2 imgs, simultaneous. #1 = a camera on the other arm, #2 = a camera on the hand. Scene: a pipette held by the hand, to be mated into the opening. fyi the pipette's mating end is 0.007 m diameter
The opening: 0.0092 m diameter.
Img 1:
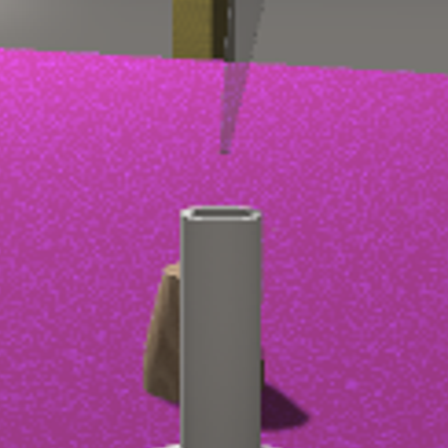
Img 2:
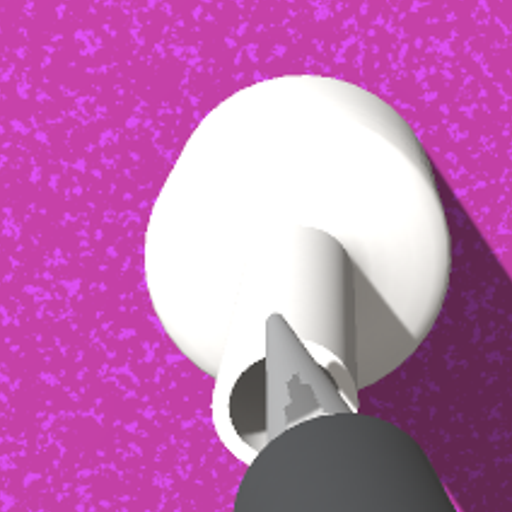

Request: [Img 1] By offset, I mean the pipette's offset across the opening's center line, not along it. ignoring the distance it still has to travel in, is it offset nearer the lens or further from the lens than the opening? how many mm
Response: further from the lens, 10 mm
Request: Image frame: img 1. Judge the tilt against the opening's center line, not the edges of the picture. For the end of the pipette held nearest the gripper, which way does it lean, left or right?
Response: right
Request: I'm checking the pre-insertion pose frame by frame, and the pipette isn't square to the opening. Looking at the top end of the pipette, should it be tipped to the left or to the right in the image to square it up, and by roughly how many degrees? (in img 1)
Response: To the left, about 8°
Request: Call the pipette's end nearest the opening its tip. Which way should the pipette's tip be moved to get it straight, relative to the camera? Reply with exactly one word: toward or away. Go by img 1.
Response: away
